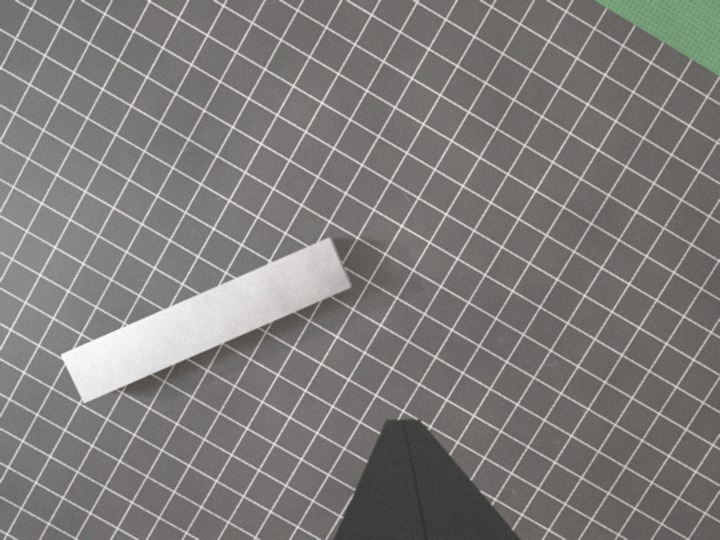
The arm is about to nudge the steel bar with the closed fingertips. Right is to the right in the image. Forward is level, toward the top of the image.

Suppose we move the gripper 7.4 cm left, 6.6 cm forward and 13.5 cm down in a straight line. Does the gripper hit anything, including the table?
No
